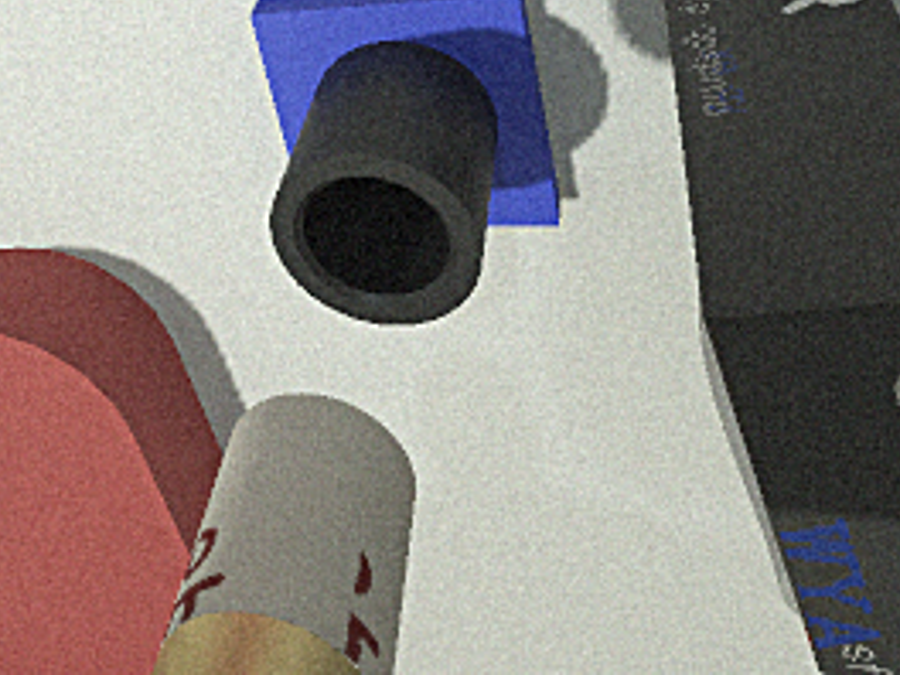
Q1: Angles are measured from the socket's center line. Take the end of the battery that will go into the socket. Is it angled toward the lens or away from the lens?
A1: Away from the lens
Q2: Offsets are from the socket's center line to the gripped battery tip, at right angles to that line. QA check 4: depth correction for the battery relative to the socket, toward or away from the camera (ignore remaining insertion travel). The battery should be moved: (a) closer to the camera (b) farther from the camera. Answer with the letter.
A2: b
